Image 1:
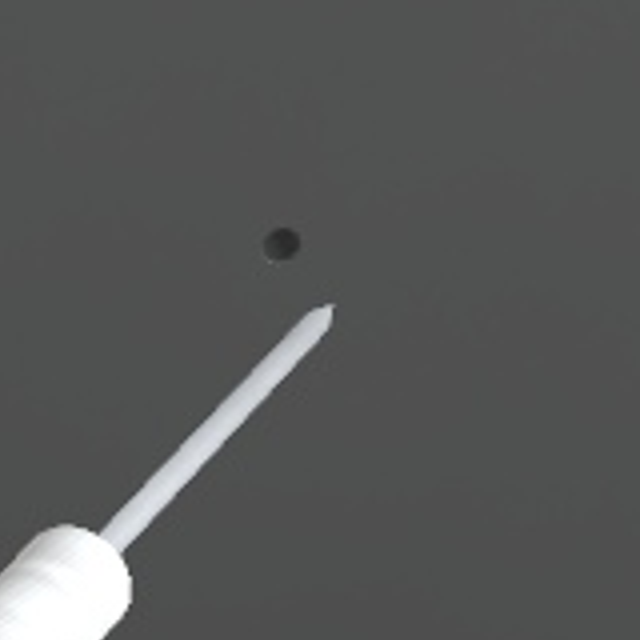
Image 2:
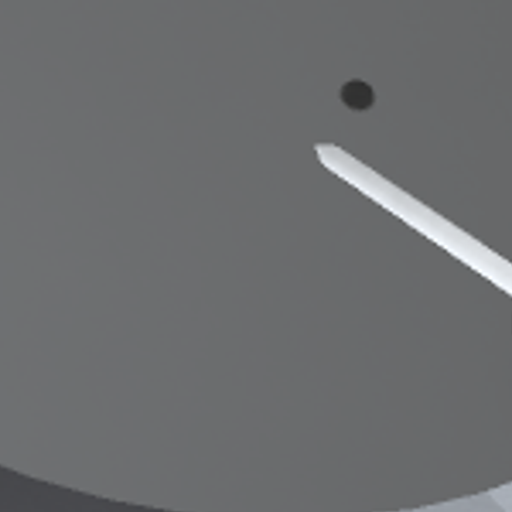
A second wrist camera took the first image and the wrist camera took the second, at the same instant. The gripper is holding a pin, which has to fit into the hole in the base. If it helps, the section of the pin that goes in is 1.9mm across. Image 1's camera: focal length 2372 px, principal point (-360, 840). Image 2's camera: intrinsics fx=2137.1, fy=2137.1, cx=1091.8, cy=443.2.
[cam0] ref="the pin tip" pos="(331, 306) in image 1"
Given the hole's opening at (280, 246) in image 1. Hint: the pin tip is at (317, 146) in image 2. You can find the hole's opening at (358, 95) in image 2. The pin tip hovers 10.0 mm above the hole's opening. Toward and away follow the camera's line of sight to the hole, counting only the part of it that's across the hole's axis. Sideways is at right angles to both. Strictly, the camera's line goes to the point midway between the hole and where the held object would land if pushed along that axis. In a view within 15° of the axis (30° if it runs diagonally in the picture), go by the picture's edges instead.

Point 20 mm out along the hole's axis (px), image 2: (317, 201)
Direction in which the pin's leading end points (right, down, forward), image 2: [-0.66, -0.38, 0.65]
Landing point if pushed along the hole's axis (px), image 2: (337, 96)
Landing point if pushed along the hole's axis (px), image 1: (303, 247)
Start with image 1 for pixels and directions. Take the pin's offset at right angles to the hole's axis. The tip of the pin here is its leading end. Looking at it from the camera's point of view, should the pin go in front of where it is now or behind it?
front
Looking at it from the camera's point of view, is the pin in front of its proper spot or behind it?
behind
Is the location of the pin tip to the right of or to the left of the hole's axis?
Right
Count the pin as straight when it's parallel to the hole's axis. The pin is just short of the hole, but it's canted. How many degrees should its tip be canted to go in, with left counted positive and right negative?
+30°
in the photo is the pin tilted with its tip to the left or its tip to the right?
right
